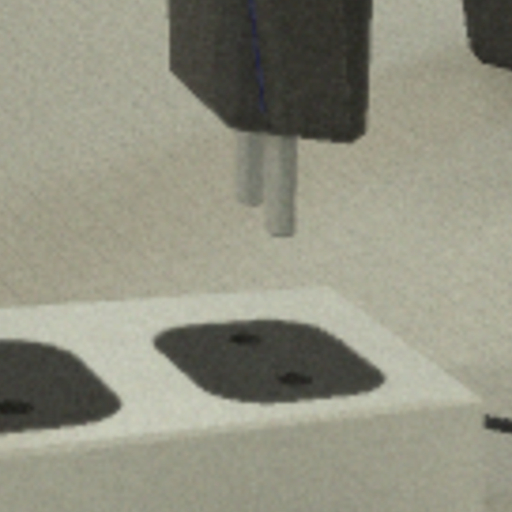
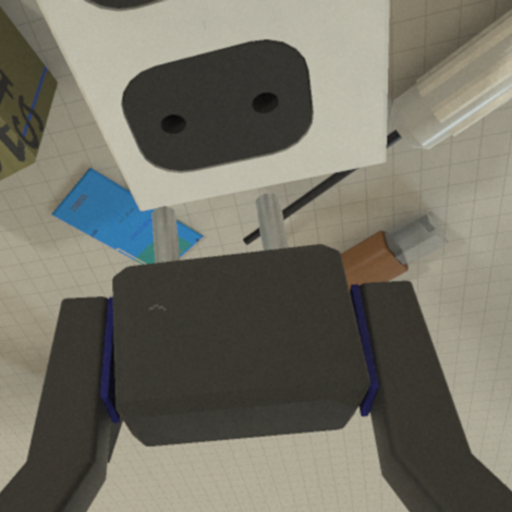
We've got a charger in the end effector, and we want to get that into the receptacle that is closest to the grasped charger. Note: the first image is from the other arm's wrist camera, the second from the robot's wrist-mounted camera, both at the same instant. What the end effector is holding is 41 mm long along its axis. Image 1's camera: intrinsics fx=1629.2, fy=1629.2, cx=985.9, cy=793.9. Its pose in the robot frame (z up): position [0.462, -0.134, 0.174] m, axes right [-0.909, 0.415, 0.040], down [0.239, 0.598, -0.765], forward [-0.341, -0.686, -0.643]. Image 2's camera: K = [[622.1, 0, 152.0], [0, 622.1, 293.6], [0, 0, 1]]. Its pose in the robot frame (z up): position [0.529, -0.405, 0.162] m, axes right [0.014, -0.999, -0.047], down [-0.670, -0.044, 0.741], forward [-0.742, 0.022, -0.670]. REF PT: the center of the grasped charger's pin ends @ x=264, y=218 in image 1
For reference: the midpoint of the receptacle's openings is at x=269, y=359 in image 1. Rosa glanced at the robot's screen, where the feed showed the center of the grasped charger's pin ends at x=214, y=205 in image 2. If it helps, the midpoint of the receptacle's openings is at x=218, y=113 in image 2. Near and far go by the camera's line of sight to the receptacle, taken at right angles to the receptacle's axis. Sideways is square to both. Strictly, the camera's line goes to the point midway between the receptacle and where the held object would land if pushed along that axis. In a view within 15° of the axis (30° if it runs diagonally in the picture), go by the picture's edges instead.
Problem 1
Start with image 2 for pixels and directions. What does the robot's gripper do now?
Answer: Tilt the charger's back end 2° left and 5° towards the camera, pivoting on its tip. Turn it 9° counterclockwise, as seen from its back end. Shift the charger 2.1 mm right. Then slide it straight in.
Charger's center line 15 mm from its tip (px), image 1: x=265, y=119
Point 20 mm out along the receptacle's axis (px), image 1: x=261, y=238
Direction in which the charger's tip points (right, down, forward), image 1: [-0.22, 0.86, 0.46]
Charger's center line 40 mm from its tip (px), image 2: x=242, y=418
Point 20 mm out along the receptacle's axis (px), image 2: x=225, y=188
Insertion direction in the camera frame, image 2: [0.00, -0.85, 0.53]
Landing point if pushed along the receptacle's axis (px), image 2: x=208, y=115
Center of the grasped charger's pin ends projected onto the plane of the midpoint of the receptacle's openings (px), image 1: x=273, y=363
